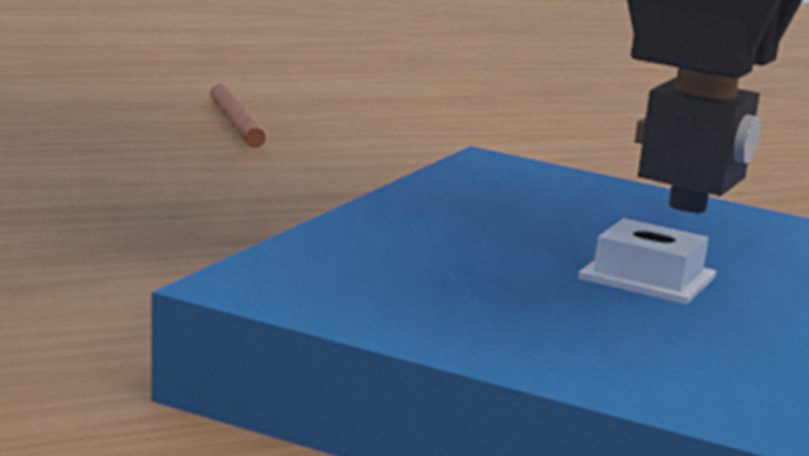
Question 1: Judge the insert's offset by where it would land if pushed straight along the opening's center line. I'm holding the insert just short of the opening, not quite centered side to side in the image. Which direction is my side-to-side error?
Rightward.
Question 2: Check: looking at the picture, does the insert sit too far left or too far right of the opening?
Too far right
